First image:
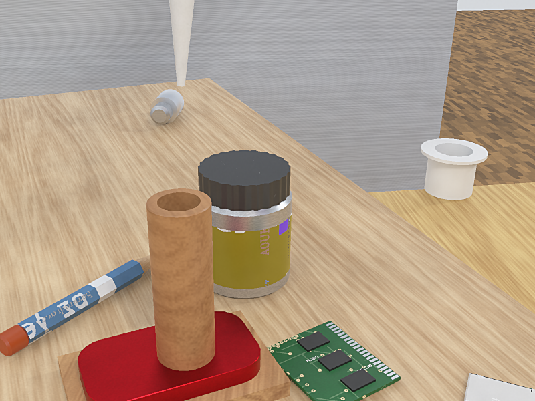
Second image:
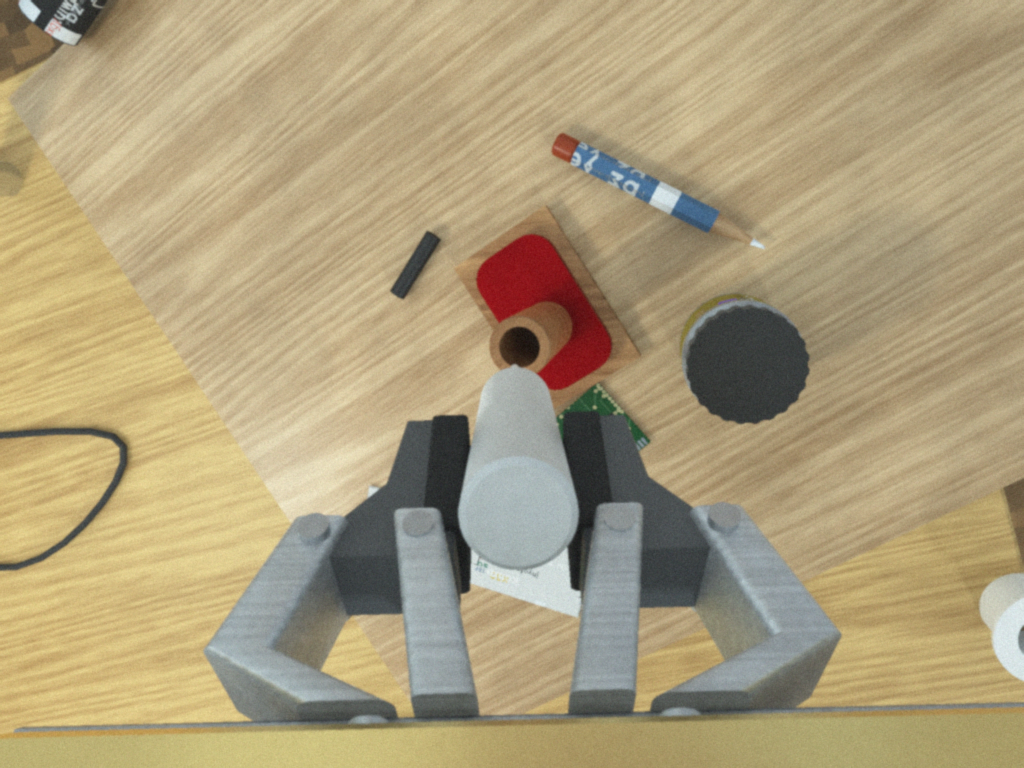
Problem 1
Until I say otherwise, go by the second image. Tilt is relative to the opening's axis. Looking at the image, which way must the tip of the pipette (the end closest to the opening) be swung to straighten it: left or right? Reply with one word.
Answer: right

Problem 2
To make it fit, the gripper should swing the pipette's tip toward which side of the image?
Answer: Right

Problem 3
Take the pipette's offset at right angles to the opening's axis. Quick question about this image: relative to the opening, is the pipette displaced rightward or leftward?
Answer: It's displaced rightward.

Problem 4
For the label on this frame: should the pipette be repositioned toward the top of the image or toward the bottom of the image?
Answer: Top

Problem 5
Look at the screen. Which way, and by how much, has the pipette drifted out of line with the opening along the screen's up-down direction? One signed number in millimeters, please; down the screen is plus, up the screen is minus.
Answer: +0.8 mm

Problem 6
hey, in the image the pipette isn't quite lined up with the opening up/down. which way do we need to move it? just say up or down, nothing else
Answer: up
